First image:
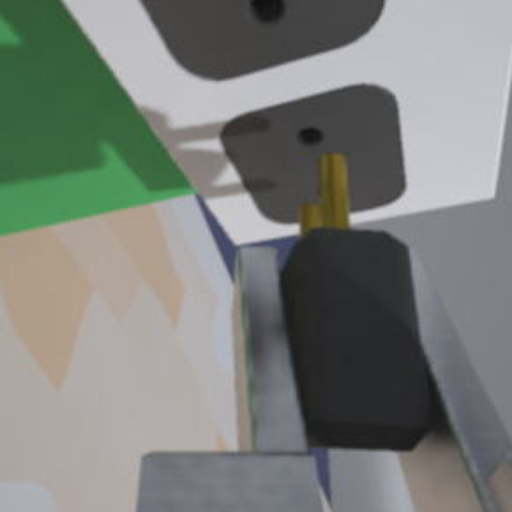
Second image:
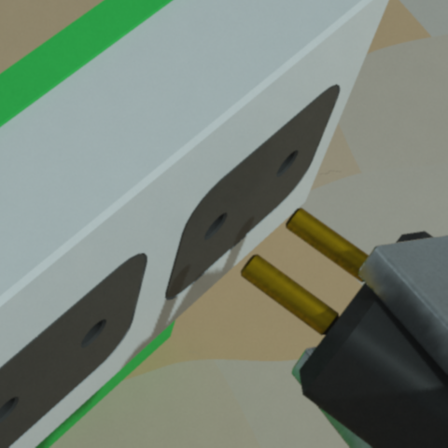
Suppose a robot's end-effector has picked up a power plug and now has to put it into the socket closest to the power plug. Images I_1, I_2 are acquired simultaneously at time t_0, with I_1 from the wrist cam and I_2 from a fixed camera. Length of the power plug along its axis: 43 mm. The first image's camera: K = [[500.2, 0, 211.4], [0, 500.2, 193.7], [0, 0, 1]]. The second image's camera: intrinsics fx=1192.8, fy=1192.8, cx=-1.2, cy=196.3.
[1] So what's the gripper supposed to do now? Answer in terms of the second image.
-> Tilt the power plug's back end 8° closer to the camera, pivoting on its tip. Roll it 22° counterclockwise, as seen from its back end. Shift the power plug 4.0 mm up in the image and 3.0 mm farther from the camera. Then slide it straight in.
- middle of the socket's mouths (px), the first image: (318, 167)
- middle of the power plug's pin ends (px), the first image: (319, 184)
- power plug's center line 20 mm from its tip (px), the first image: (324, 290)
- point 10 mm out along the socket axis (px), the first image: (325, 208)
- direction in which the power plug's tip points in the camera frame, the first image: [0.05, -0.89, 0.45]
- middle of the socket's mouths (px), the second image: (252, 194)
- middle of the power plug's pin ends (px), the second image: (269, 238)
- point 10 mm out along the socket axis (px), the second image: (299, 230)
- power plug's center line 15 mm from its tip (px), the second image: (347, 295)
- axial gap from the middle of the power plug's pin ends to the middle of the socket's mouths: 7.7 mm
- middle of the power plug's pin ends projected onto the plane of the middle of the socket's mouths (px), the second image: (233, 210)
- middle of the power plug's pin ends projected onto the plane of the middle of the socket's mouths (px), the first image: (314, 152)
